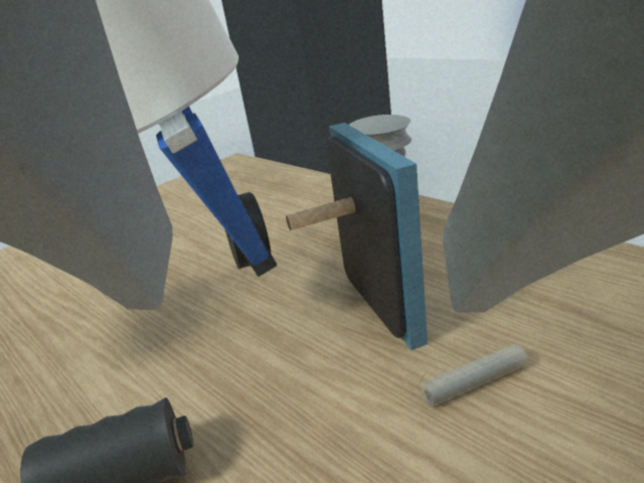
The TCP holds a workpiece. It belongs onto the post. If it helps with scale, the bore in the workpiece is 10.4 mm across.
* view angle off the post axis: 80°
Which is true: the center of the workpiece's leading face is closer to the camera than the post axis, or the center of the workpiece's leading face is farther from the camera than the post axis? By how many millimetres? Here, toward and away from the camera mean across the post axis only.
Hard to tell from this view: somewhere between 5.0 mm farther and 17.0 mm farther. I'd look again from closer, or from another side.
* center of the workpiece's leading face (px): (260, 225)
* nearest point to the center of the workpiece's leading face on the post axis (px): (265, 229)
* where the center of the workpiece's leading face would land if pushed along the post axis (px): (282, 219)
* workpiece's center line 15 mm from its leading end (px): (232, 233)
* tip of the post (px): (288, 222)
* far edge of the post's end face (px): (286, 223)
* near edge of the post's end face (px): (289, 222)
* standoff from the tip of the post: 11.7 mm
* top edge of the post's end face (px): (286, 215)
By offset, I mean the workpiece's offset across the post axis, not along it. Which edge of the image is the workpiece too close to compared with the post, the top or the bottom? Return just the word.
top
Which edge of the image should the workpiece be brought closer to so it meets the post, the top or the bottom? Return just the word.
bottom
